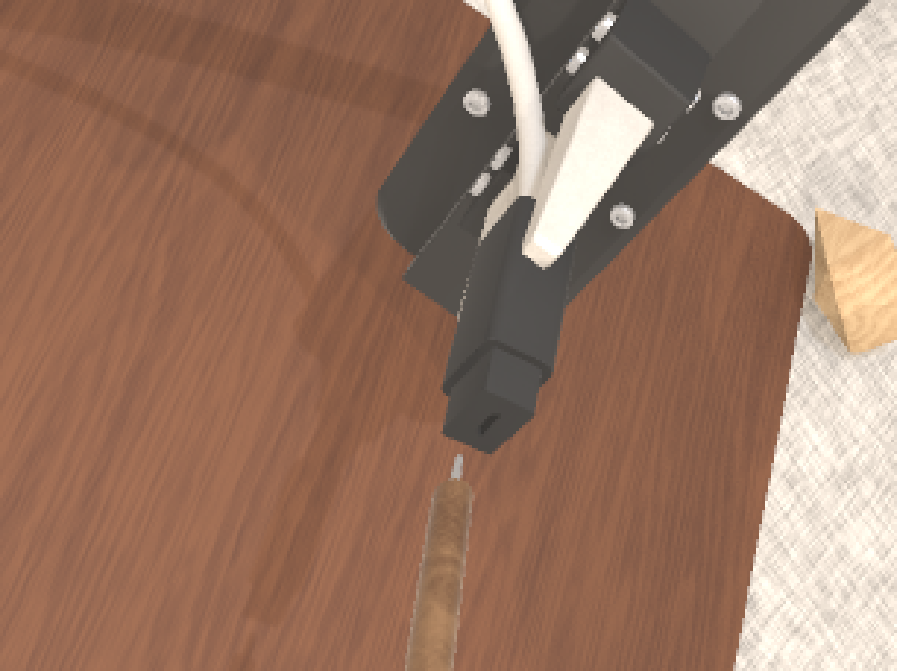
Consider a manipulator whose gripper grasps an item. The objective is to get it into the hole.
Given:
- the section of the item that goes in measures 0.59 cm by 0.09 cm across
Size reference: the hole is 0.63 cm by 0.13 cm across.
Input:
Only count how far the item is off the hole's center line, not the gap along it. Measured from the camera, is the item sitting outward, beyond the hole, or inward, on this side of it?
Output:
Outward
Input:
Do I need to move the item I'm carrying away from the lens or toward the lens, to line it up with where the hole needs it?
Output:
I need to move it toward the lens.
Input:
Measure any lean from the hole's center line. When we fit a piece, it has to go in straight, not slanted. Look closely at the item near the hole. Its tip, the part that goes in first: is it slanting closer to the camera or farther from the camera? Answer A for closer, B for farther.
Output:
B
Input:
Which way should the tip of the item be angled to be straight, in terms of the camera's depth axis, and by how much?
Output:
Toward the camera, 7°
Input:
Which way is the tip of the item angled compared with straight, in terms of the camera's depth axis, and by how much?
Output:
Away from the camera, 7°
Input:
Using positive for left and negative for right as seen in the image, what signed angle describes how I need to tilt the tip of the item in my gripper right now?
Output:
-4°
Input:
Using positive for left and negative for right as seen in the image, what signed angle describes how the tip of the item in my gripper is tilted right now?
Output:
4°
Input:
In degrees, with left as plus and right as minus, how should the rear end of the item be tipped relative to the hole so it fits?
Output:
+4°
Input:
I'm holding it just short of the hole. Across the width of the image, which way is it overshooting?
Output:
To the left.
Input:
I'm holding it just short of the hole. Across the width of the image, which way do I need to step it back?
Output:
To the right.
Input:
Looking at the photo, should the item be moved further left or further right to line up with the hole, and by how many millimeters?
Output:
Further right, 2.9 mm
